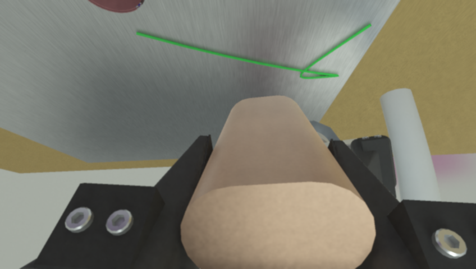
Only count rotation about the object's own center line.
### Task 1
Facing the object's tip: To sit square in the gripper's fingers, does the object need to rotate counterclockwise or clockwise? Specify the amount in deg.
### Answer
counterclockwise, 7°

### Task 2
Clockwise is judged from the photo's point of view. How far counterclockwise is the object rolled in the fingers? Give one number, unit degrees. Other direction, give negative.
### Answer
7
